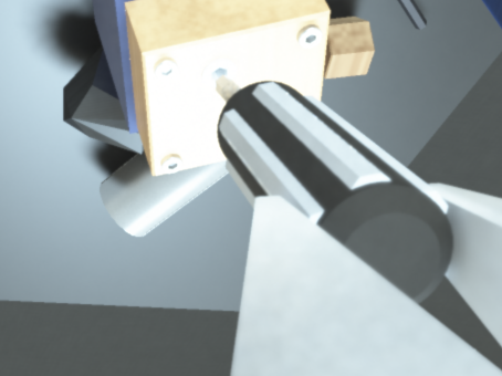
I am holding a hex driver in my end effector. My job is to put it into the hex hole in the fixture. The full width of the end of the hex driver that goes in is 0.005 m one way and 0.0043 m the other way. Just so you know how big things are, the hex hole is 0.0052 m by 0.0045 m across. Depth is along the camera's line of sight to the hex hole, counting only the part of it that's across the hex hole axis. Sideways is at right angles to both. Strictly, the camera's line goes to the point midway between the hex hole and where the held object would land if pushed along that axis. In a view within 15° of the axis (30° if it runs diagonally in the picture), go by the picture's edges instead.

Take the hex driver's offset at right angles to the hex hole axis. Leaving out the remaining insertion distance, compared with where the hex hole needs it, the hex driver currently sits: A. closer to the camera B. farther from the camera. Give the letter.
A
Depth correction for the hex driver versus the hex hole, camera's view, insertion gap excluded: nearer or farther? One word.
farther
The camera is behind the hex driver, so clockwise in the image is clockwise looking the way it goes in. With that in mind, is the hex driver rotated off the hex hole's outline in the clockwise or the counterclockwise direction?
It's rotated off in the clockwise direction.
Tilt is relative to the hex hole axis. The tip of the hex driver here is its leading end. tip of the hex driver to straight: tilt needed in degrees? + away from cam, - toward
-31.5°
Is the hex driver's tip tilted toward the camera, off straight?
No.
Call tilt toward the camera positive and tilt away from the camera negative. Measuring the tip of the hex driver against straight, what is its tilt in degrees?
-31.5°
